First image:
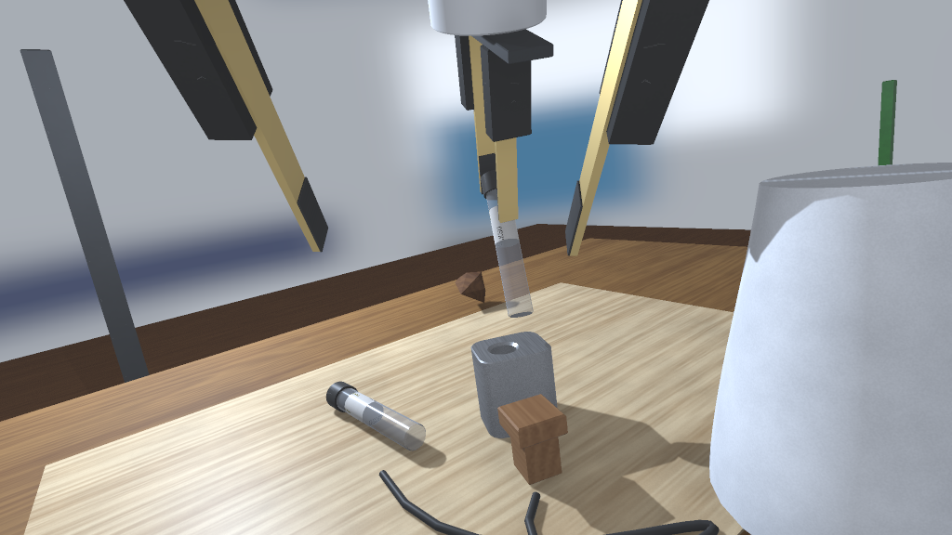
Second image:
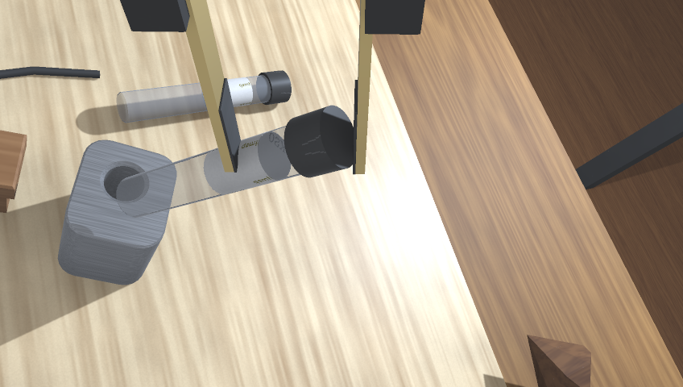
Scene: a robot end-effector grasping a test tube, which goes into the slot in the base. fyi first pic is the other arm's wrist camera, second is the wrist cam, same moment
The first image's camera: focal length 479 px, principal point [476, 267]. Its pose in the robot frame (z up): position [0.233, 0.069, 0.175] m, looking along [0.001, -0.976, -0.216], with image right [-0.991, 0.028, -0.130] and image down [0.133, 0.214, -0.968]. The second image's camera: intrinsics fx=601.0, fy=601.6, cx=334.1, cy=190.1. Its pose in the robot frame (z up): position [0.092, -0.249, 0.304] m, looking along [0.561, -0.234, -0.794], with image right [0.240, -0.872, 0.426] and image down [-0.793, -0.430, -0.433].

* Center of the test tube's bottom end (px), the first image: [521, 314]
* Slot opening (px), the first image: [503, 347]
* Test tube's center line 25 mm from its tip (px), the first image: [514, 279]
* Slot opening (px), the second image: [125, 181]
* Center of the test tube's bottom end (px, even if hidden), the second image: [132, 197]
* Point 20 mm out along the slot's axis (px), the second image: [132, 160]
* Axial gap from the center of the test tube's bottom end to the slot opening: 18.7 mm
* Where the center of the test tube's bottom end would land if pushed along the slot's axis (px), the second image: [125, 215]
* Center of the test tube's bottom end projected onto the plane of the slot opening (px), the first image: [524, 340]

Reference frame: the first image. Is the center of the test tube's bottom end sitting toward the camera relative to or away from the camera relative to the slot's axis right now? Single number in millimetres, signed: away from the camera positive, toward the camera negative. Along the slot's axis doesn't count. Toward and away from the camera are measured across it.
8.1

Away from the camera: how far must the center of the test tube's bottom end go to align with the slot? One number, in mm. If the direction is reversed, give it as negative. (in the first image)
-8.1

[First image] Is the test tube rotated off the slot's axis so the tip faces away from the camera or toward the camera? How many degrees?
Toward, 30 degrees

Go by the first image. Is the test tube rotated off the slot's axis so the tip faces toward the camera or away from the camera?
Toward

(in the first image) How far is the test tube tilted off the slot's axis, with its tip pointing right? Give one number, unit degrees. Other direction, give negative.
4

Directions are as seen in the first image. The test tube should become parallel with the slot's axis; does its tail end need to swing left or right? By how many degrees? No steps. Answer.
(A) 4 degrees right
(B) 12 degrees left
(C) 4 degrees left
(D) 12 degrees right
A
